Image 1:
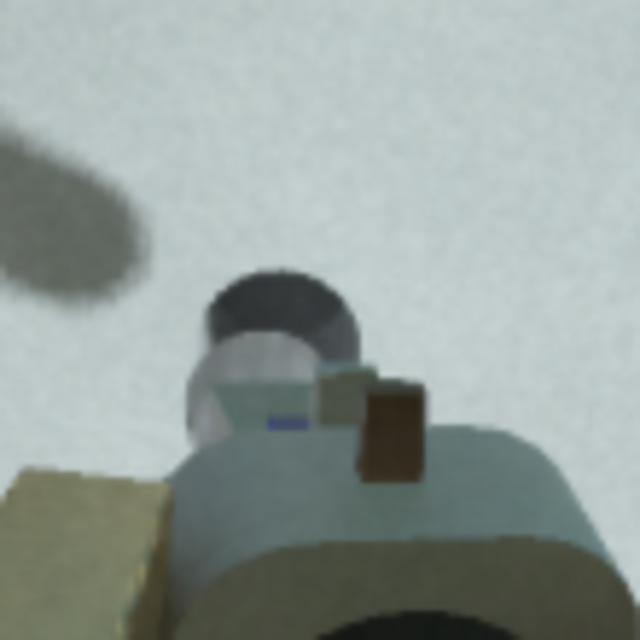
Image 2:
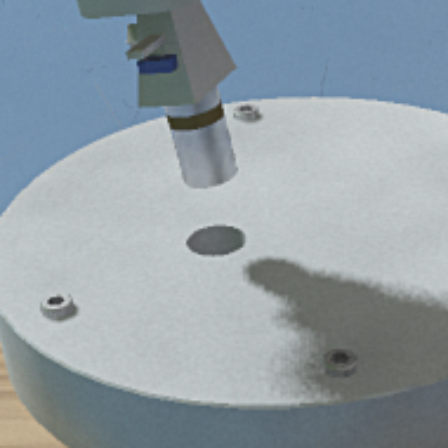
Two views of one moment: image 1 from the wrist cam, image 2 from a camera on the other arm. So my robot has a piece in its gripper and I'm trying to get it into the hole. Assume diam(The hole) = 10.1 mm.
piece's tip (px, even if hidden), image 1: [258, 401]
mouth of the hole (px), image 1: [279, 347]
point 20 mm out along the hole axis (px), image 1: [272, 477]
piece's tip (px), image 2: [211, 177]
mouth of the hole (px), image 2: [216, 240]
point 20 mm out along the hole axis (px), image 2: [206, 131]
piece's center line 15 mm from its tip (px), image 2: [188, 89]
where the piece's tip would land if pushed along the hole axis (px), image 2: [217, 246]
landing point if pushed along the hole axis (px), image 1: [264, 322]
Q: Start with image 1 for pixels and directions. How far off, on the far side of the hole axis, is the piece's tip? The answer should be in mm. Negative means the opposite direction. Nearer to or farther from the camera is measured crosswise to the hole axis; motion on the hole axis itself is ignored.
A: -1.6
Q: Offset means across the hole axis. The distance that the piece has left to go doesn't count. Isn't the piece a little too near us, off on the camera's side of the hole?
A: Yes
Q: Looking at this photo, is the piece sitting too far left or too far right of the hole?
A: It's sitting too far left.
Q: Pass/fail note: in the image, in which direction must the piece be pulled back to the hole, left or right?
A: Right
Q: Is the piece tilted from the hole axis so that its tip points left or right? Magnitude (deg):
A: left, 10 degrees
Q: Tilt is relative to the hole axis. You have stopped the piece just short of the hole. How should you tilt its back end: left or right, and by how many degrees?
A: Left, 10°
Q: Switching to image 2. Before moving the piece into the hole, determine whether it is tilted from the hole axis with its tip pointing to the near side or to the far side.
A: near side
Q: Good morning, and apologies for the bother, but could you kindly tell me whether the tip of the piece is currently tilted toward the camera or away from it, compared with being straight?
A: Toward
